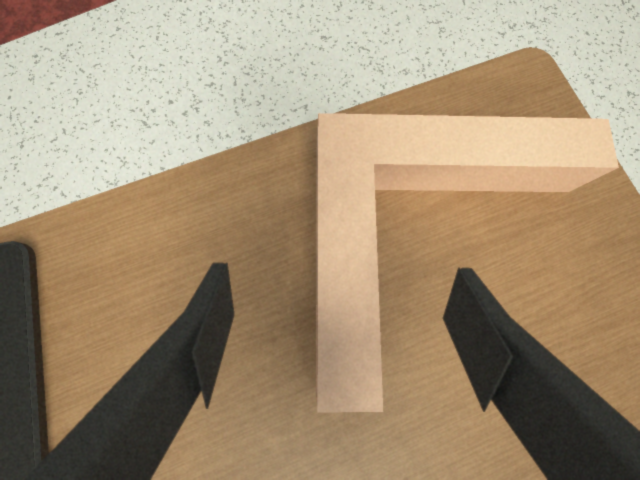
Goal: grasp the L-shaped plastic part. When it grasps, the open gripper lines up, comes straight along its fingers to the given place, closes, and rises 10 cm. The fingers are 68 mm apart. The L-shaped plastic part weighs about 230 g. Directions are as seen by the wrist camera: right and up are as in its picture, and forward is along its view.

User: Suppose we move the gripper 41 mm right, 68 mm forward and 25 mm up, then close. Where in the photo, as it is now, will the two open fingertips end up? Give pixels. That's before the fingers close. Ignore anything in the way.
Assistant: [346, 220] and [479, 223]

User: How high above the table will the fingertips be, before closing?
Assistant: 26 mm

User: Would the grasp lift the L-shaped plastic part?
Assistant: No.

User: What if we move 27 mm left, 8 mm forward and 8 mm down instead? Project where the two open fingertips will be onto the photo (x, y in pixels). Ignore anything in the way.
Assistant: [156, 311] and [361, 315]

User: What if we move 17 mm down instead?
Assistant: [231, 345] and [449, 348]

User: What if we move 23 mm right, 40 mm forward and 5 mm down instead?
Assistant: [310, 286] and [468, 290]

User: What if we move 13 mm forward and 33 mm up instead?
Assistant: [241, 189] and [435, 194]

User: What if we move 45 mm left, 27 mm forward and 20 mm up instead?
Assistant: [133, 229] and [308, 233]

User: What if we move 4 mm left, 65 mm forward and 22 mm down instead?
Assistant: [257, 314] and [392, 316]

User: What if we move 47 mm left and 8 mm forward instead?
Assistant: [96, 286] and [300, 290]

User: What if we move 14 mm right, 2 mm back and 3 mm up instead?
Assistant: [276, 281] and [497, 286]
